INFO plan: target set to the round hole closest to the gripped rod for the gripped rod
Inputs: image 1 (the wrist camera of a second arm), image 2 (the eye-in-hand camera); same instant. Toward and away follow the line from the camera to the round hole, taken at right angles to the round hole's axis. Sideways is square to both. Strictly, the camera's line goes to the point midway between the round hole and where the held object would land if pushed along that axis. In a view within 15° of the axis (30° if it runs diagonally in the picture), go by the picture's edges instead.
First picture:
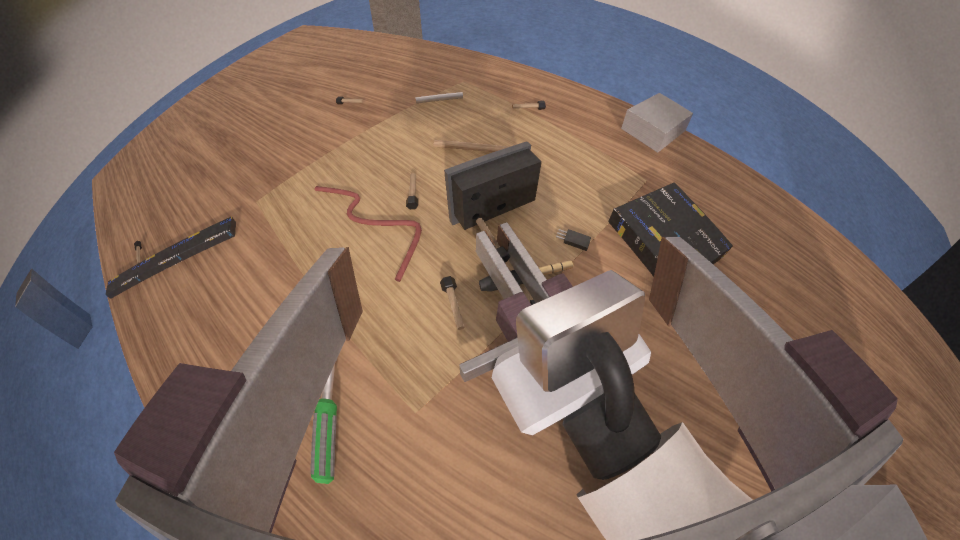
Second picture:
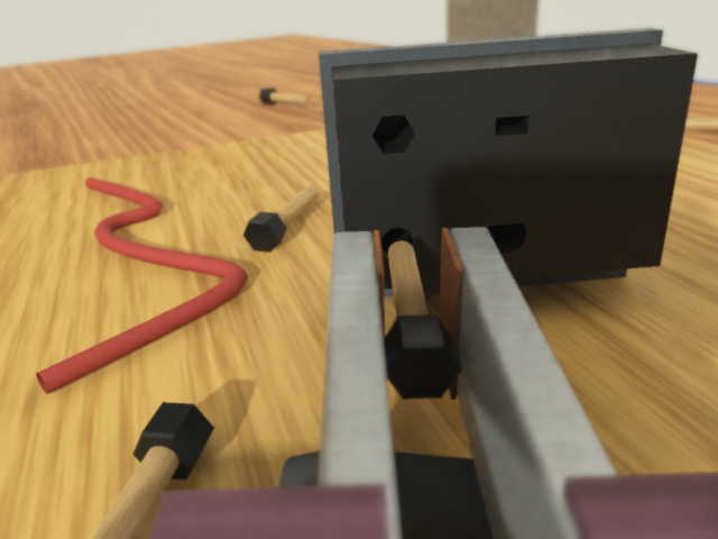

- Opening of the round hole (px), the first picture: (476, 216)
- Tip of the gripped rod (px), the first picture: (479, 220)
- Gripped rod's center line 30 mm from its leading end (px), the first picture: (498, 251)
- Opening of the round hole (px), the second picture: (397, 243)
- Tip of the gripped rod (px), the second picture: (400, 252)
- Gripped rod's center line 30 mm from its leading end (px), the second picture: (417, 340)
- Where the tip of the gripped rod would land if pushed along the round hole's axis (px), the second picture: (398, 244)
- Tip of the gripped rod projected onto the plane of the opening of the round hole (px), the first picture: (476, 216)
